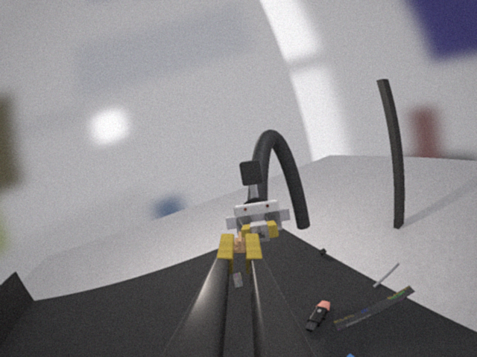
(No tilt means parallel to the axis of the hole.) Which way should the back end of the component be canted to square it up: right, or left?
It should be canted left.

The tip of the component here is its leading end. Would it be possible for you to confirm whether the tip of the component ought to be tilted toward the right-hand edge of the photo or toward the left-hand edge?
It ought to be tilted toward the right-hand edge.

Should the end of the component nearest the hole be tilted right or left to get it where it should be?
right

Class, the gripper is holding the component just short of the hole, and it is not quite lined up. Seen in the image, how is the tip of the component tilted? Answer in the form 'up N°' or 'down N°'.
down 3°

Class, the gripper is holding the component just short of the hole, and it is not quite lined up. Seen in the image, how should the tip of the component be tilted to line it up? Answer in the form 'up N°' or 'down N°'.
up 3°

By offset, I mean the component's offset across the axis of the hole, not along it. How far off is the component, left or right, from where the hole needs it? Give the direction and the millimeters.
17 mm left
